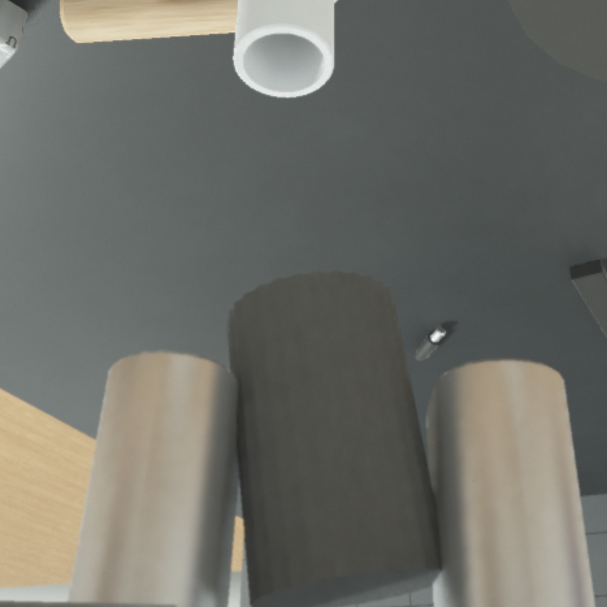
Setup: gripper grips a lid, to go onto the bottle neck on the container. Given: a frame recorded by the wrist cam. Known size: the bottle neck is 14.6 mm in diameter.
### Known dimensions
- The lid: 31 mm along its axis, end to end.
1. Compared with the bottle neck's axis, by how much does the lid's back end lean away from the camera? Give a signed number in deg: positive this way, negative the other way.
0
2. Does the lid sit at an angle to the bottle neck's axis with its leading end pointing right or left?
Left
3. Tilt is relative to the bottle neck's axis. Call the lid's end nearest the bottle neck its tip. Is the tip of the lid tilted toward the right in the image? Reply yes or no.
no
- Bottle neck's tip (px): (283, 64)
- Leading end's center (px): (310, 313)
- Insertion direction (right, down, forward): [0.00, -0.86, 0.52]
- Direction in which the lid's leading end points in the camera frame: [-0.14, -0.85, 0.51]
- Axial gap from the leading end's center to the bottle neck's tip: 40.5 mm
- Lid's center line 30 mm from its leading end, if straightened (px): (307, 582)
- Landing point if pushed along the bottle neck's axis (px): (314, 64)
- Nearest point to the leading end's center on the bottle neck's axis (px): (273, 313)
